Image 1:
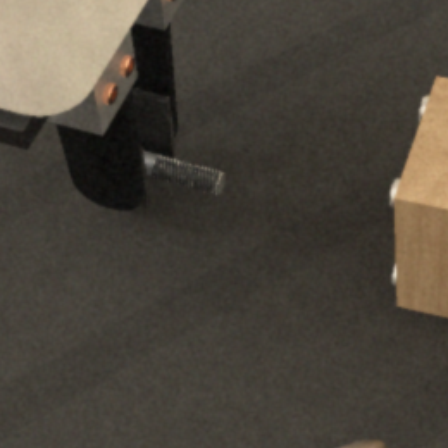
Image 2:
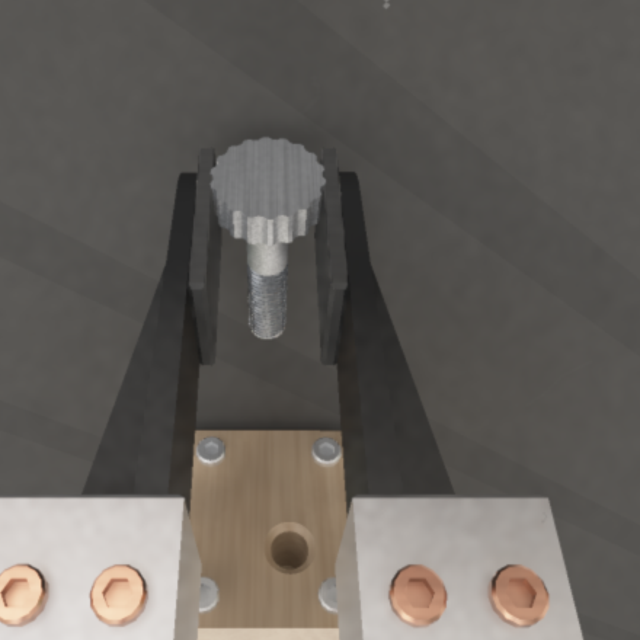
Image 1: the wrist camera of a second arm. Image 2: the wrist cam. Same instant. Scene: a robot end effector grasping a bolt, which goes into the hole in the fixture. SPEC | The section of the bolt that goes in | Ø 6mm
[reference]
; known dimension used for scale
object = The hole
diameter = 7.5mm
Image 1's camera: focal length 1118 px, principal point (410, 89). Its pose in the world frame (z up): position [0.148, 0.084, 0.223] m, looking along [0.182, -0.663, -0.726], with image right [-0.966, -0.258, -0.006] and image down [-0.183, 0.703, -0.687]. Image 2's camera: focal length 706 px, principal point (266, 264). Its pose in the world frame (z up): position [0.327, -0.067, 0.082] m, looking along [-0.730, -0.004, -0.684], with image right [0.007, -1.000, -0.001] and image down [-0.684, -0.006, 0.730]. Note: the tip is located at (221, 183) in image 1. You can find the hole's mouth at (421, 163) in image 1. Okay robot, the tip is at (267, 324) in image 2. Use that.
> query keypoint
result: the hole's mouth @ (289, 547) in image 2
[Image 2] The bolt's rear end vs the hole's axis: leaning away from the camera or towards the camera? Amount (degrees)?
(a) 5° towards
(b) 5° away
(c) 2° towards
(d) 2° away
a
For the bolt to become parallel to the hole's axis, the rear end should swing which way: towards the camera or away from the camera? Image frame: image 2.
away
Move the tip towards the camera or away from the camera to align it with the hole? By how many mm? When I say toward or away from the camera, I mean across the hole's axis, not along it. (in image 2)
towards, 16.7 mm
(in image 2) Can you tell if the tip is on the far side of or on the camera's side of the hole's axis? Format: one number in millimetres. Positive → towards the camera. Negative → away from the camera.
-16.7
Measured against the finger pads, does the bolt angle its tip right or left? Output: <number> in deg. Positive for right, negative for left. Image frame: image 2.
0
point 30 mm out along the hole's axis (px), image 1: (295, 138)
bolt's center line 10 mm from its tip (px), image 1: (182, 173)
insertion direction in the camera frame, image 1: [0.97, 0.18, -0.18]
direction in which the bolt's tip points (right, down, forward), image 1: [0.96, 0.24, -0.11]
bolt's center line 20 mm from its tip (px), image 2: (267, 245)
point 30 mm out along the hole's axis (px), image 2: (295, 476)
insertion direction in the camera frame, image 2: [-0.01, 0.68, 0.73]
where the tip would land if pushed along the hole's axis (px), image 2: (265, 467)
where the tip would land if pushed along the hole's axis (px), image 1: (415, 225)
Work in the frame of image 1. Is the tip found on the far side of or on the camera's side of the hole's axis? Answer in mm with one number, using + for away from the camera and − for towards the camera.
10.6
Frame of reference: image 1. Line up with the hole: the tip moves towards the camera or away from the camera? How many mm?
towards, 10.6 mm
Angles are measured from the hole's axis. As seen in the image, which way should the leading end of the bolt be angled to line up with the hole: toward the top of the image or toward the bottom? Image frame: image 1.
top
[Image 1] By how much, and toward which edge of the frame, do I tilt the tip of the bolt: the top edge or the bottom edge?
3° toward the top edge
